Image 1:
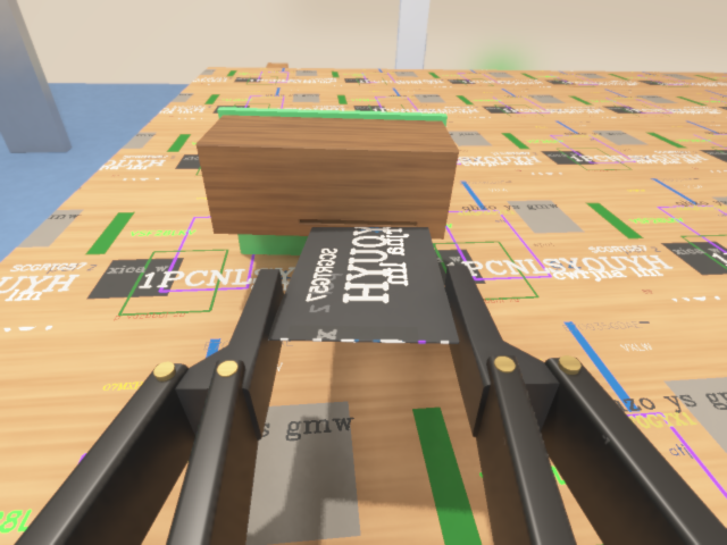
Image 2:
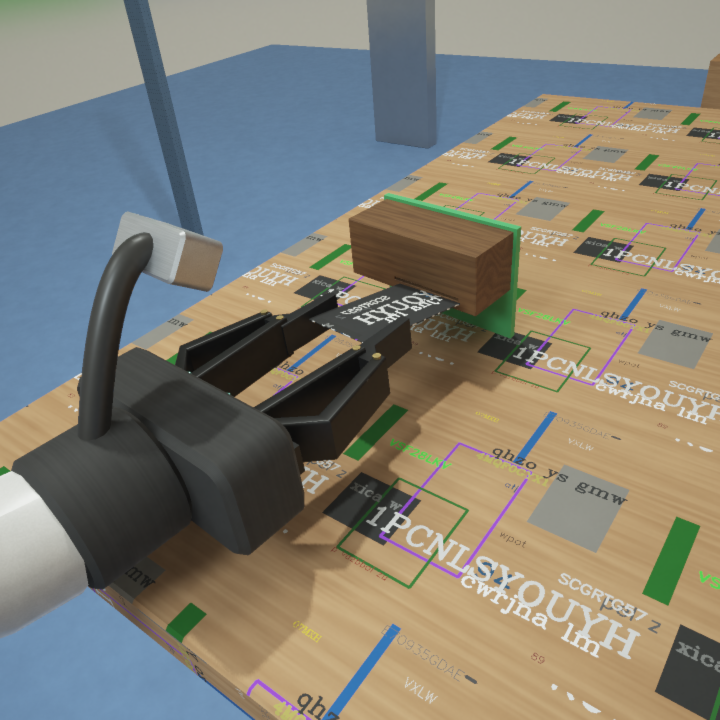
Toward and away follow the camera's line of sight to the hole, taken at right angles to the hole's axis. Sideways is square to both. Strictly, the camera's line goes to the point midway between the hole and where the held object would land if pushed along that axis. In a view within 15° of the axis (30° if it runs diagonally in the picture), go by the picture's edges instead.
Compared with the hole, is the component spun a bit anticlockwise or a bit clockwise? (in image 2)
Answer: anticlockwise

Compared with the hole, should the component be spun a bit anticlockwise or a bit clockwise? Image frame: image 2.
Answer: clockwise

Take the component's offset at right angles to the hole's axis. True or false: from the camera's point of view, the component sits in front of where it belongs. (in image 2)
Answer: True

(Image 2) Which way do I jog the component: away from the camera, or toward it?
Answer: away

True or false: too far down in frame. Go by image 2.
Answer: True

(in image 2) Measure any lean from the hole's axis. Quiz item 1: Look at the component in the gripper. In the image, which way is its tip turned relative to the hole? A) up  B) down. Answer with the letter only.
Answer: B

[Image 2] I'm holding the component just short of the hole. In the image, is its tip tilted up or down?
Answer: Down

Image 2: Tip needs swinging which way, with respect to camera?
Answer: Toward the camera.

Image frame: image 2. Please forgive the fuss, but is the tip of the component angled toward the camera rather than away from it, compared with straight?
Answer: No
